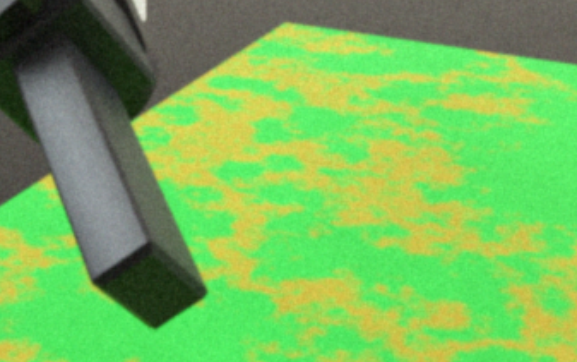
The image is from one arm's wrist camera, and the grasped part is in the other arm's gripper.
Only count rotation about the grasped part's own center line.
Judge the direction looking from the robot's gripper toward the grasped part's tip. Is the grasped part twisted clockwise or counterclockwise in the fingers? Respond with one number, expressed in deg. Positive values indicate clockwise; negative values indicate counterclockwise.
-4
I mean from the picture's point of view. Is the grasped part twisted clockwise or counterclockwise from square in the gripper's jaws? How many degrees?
4 deg clockwise
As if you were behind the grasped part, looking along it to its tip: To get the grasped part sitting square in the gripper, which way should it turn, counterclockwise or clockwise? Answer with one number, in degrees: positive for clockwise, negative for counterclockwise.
4
